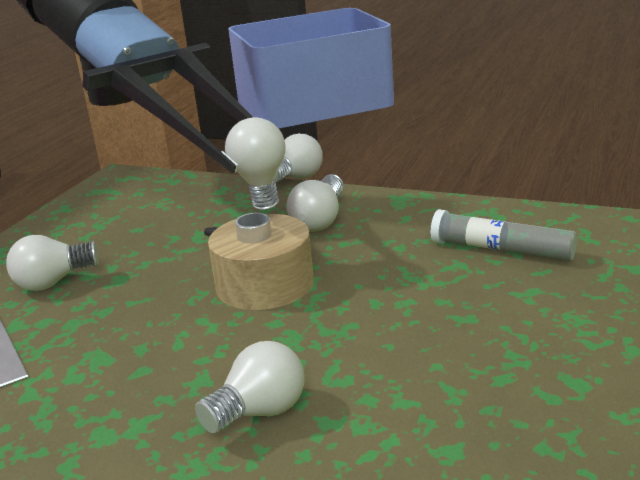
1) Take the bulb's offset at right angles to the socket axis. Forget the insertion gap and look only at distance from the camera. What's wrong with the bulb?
Too far from the camera.
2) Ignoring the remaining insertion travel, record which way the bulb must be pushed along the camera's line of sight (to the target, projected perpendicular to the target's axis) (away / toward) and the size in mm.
Toward, 17.1 mm
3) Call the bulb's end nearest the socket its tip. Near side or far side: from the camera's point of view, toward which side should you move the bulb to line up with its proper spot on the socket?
Near side
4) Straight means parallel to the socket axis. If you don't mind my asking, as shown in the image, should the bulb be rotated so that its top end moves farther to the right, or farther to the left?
Its top end should move 3° farther to the right.
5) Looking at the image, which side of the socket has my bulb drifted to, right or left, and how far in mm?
Right, 9.7 mm
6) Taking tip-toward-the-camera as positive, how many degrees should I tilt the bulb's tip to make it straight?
5 degrees
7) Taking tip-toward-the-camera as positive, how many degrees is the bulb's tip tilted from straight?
-5 degrees
